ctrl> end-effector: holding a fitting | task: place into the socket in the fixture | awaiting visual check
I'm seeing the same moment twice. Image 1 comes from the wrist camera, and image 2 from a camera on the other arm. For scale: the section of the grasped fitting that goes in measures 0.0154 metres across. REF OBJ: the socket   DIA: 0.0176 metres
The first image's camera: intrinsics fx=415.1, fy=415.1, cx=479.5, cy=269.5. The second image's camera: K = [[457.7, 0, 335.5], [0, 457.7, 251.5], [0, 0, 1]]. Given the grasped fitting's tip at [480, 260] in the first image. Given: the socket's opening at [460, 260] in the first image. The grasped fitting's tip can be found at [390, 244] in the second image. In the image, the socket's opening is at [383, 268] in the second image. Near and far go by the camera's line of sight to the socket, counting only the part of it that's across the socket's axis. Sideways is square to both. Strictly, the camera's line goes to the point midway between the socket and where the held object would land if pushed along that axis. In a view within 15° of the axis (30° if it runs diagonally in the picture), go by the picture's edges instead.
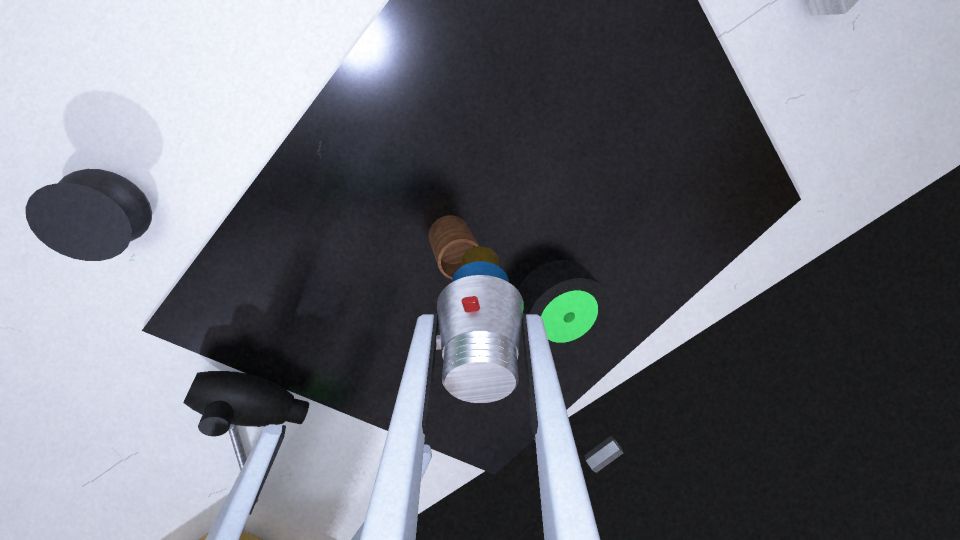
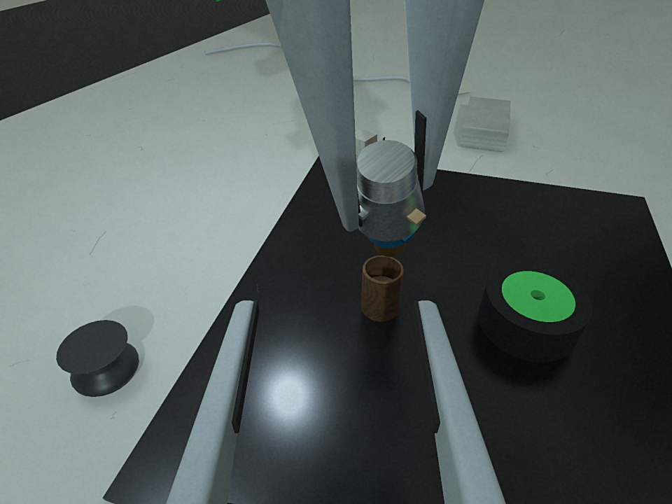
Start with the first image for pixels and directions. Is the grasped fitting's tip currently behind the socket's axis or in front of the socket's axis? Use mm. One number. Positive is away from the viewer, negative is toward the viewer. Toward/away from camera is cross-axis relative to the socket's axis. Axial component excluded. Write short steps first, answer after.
The first image: tip at [480, 260], socket at [460, 260]
The second image: tip at [390, 244], socket at [383, 268]
Let g be the gap along the axis, d the offset away from the first image's camera, and s the offset to the right in the first image
s ≈ 7.2 mm
In the first image it looks 3.3 mm out along the axis: 0.5 g + 0.87 d - 0.04 s = 3.3
In the second image it looks 12.1 mm out along the axis: 0.73 g - 0.36 d + 0.58 s = 12.1
Solving: g = 10.0 mm, d = -1.6 mm
So: -1.6

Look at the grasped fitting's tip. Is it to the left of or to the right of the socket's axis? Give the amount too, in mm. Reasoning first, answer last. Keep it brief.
Tip at [480, 260], socket at [460, 260]
Gap along the axis ≈ 10.0 mm
Pushed straight in, it lands at [474, 249]
Its miss has a component of 16.8 px to the right
Scale that way ≈ 2.32 px/mm
Offset = 16.8 / 2.32 = 7.2 mm
So: right, 7.2 mm

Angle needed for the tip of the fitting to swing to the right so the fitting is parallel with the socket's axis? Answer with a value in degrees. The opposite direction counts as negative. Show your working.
Tip at [480, 260]
50 mm back along its center line: [480, 360]
If it were straight, that would be at [520, 334]
The difference has a component of 48.2 px to the left
At about 3.2 px/mm, that's 48.2 / 3.2 = 15.1 mm
Its tail end leans asin(15.1 / 50) = 18° that way, so its tip points to the right
So: -18

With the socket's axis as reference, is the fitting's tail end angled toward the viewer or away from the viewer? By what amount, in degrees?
away, 6°
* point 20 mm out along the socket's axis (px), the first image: [471, 283]
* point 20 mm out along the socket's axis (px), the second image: [385, 236]
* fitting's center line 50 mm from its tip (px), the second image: [386, 175]
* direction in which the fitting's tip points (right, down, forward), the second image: [0.13, 0.52, 0.84]
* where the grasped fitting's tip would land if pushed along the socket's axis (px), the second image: [388, 259]
